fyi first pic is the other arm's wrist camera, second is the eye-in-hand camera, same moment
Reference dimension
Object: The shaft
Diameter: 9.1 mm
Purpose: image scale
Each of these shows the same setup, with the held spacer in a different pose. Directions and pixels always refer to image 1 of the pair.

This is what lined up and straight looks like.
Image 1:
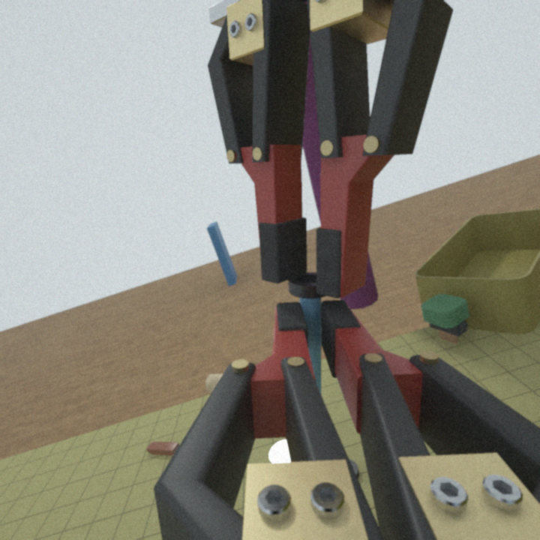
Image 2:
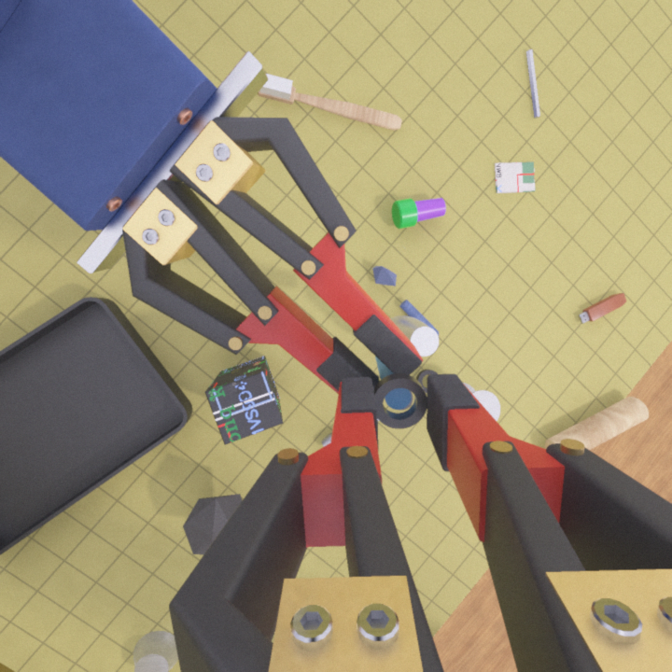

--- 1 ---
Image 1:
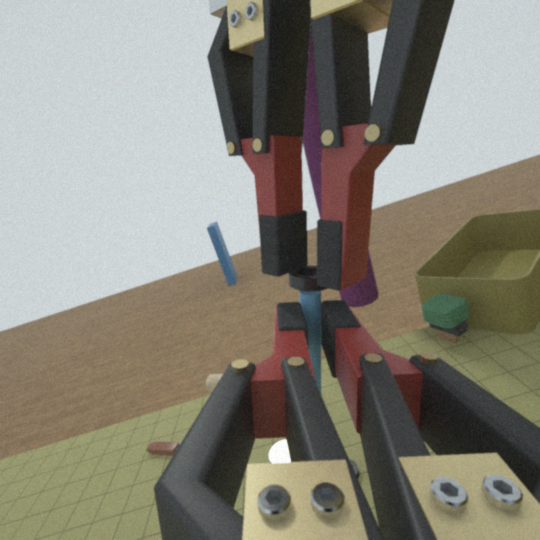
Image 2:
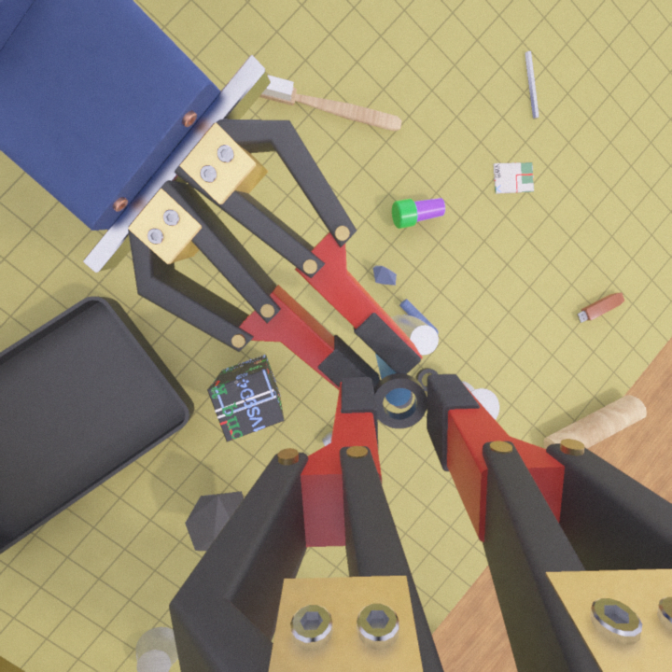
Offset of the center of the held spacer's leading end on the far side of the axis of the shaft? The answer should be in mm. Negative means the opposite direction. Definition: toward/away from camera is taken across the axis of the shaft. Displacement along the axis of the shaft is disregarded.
0
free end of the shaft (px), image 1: [310, 291]
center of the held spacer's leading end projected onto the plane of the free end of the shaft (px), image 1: [310, 291]

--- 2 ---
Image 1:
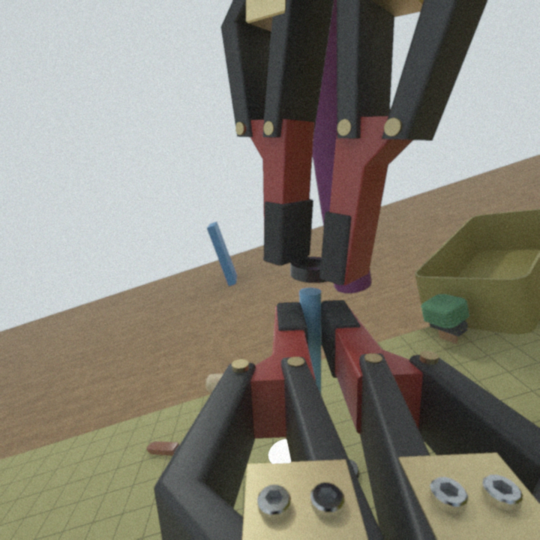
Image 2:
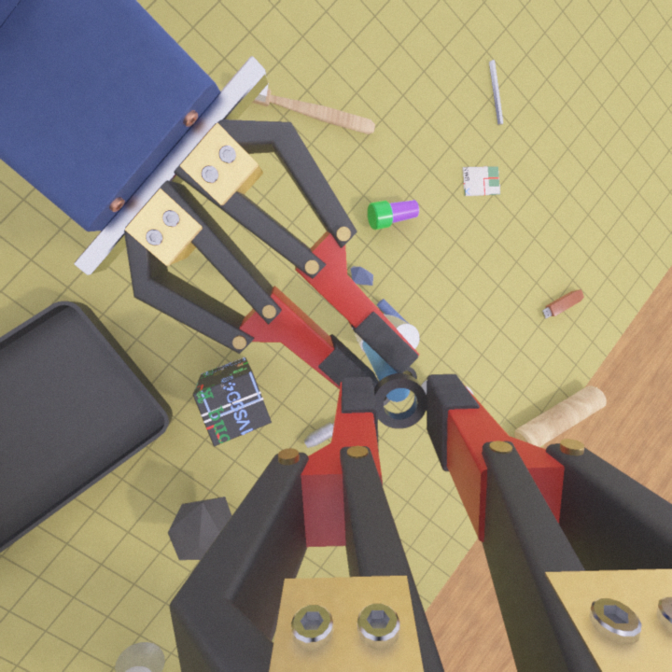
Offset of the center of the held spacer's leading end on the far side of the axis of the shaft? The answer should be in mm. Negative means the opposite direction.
-1
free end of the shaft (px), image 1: [310, 291]
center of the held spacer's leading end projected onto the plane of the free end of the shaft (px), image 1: [312, 292]

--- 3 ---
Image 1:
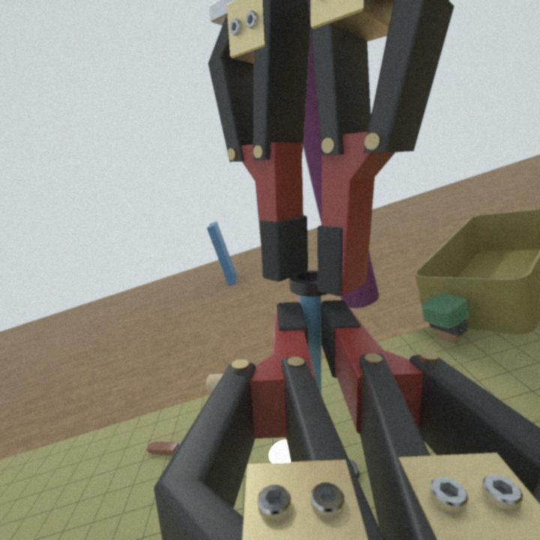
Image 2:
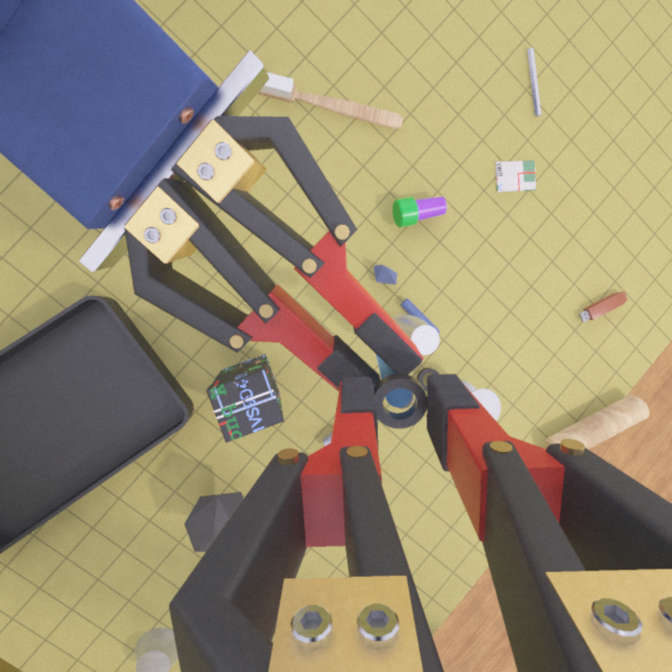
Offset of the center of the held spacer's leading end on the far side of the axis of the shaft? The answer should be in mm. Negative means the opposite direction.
0
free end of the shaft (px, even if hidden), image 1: [310, 291]
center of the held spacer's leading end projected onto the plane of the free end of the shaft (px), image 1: [311, 291]
